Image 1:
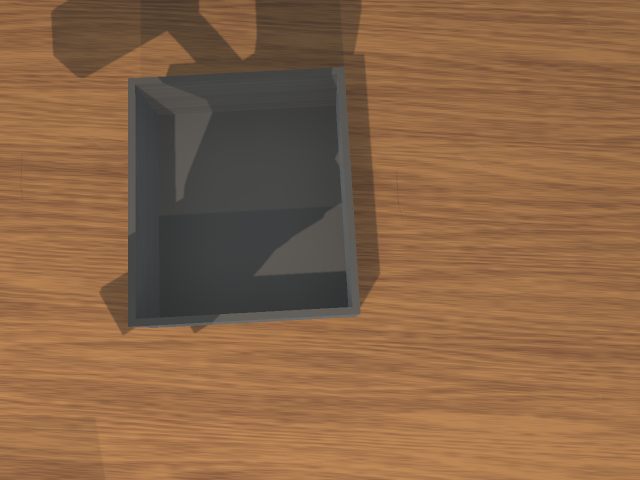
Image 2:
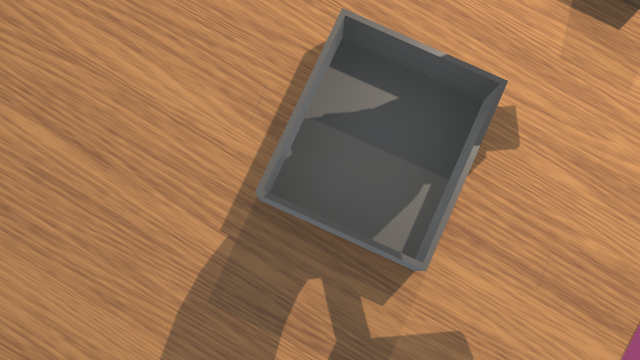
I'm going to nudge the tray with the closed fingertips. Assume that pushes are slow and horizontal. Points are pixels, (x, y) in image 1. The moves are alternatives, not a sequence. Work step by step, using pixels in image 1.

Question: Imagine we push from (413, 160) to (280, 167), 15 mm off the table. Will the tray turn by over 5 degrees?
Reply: Center of mass: (247, 204)
Looking along the push, its line passes 23 mm right of the center of mass.
Pushing on the right turns it counterclockwise.
Answer: Yes.

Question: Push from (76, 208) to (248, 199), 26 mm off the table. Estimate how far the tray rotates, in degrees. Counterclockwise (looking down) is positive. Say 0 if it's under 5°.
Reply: Center of mass: (247, 204)
Looking along the push, its line passes 2 mm left of the center of mass.
That leaves almost no lever to turn it.
Answer: 0

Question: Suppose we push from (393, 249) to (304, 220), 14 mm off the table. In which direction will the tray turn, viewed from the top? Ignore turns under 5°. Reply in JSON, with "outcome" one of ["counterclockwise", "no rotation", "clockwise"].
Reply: Center of mass: (247, 204)
Looking along the push, its line passes 2 mm right of the center of mass.
That leaves almost no lever to turn it.
Answer: {"outcome": "no rotation"}
